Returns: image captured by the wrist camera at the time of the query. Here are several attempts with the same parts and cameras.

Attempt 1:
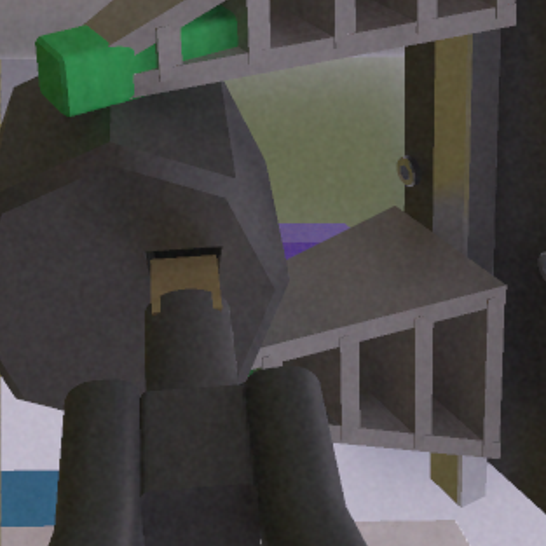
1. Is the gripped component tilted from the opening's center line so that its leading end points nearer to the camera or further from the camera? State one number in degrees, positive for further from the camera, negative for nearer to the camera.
0
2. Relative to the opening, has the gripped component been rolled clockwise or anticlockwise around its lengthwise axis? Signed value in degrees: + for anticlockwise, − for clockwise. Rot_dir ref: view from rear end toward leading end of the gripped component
0
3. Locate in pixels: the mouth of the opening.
[184, 271]
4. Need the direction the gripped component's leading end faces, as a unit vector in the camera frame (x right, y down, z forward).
[-0.05, -0.34, 0.94]
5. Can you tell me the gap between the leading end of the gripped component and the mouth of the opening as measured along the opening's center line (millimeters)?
1 mm

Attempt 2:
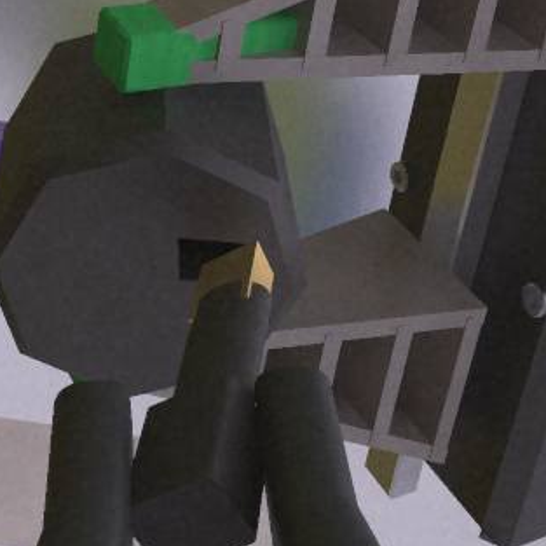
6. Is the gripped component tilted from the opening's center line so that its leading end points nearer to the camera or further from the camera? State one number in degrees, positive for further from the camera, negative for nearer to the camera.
3
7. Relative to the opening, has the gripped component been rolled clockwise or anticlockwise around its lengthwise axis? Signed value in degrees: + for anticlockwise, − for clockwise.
41
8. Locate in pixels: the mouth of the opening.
[211, 262]
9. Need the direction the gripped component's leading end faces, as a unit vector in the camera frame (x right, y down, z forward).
[0.15, -0.38, 0.91]
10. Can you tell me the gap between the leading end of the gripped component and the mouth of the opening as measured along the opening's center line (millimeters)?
3 mm

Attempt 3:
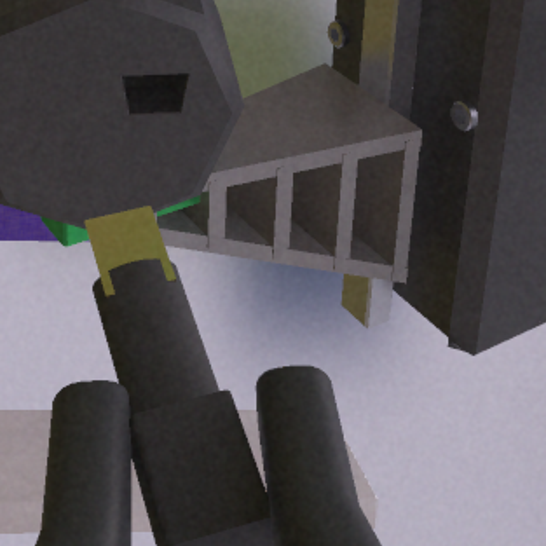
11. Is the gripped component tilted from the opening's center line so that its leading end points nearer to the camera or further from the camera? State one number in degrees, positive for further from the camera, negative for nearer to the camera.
-16
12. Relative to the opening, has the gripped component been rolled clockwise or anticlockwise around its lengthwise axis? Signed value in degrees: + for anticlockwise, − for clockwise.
4
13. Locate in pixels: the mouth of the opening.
[154, 94]
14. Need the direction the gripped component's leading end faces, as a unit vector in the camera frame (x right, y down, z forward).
[-0.29, -0.61, 0.74]
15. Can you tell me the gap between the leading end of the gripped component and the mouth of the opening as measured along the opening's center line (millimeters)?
28 mm

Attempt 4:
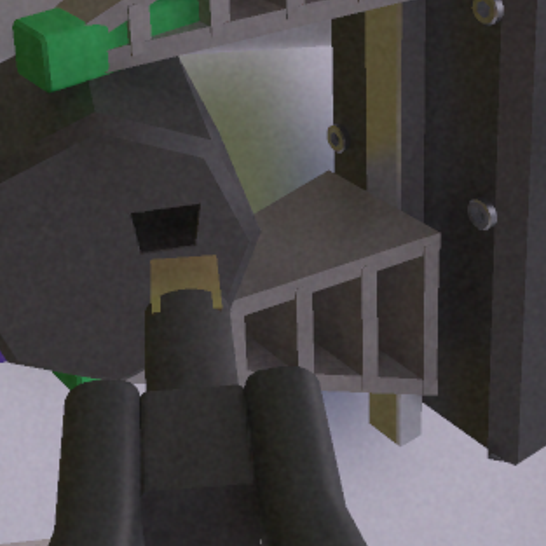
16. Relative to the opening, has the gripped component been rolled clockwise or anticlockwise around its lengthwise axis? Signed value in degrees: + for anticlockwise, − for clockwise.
0
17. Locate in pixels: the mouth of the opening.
[166, 229]
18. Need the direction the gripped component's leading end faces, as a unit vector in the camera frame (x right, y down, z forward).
[-0.05, -0.34, 0.94]
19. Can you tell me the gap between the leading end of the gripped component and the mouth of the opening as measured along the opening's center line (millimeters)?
12 mm
